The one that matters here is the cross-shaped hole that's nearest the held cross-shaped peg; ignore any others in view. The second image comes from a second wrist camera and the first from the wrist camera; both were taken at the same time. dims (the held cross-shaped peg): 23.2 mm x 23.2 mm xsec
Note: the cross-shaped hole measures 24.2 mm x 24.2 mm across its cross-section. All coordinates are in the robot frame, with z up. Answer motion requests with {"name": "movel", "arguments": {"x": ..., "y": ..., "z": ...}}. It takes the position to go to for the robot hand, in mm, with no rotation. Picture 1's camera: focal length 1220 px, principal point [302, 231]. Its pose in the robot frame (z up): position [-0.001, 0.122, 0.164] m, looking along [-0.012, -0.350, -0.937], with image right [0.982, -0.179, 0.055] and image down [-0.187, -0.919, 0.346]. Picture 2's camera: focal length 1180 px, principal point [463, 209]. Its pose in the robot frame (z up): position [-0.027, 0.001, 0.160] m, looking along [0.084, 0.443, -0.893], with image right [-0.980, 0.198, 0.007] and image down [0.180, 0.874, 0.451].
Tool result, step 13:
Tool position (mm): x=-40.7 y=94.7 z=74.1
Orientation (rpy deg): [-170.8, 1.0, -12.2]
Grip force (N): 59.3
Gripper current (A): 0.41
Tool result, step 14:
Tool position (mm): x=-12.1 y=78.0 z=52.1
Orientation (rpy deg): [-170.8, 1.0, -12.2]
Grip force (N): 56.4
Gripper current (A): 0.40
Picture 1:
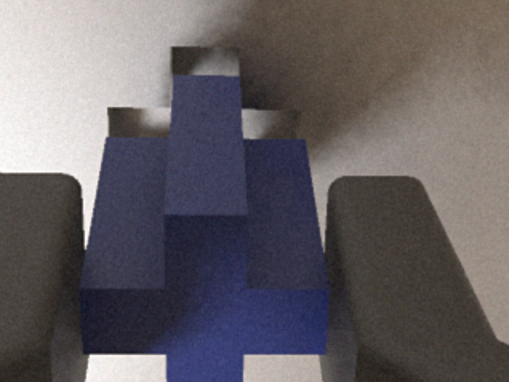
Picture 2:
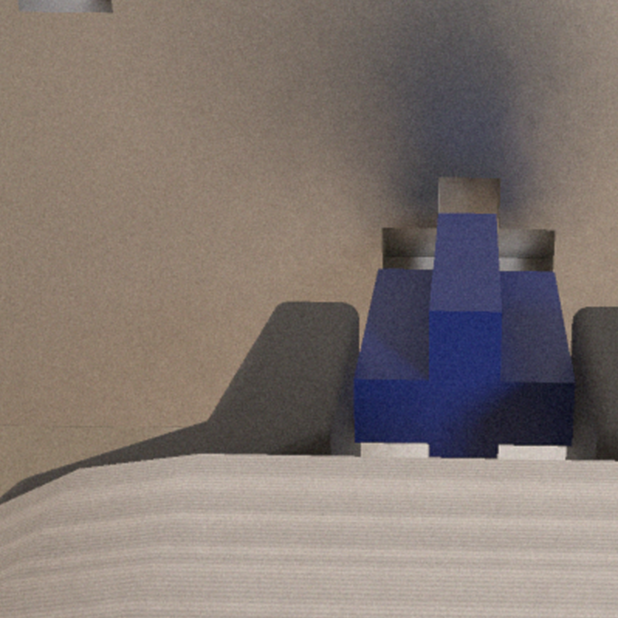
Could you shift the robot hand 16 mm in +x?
{"name": "movel", "arguments": {"x": 3.9, "y": 78.0, "z": 52.1}}

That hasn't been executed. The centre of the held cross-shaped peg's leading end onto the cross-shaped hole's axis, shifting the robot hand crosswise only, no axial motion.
{"name": "movel", "arguments": {"x": -12.5, "y": 78.0, "z": 52.1}}
